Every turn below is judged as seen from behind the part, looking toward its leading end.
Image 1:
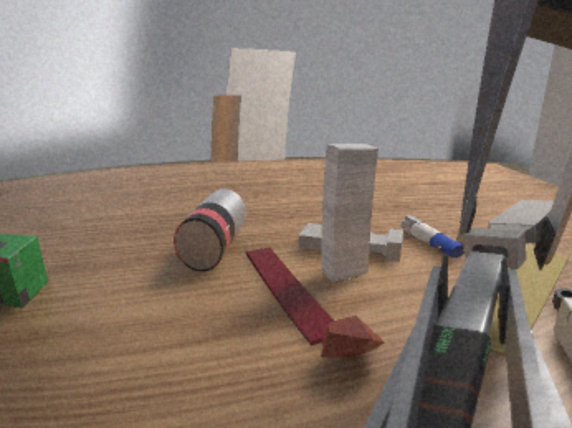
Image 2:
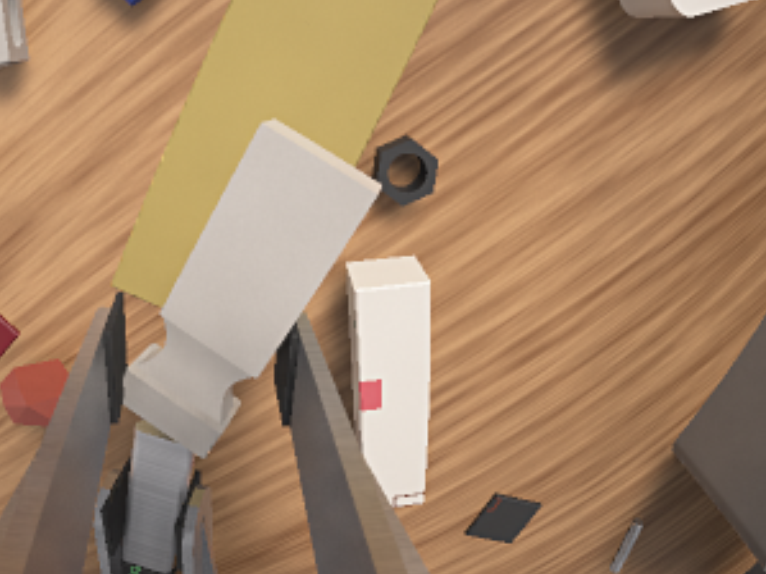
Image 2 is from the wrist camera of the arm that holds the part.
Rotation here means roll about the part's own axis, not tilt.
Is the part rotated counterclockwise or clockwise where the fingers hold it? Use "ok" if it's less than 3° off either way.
Clockwise
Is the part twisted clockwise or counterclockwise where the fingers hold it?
Clockwise
